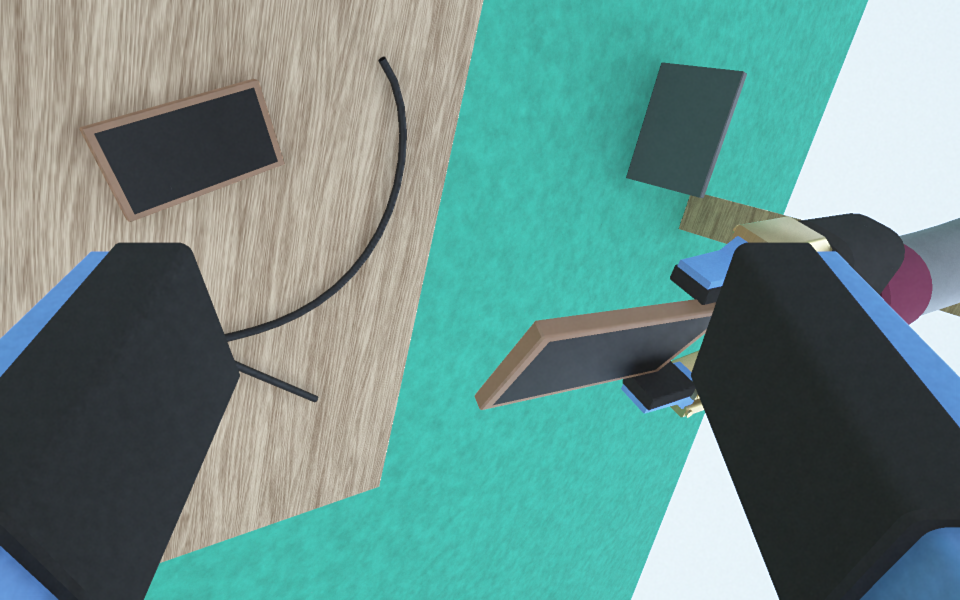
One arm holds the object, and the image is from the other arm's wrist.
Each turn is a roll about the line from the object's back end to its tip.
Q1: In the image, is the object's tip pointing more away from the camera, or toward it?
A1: Toward

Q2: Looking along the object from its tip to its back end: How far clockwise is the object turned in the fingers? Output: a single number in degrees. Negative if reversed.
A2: 19
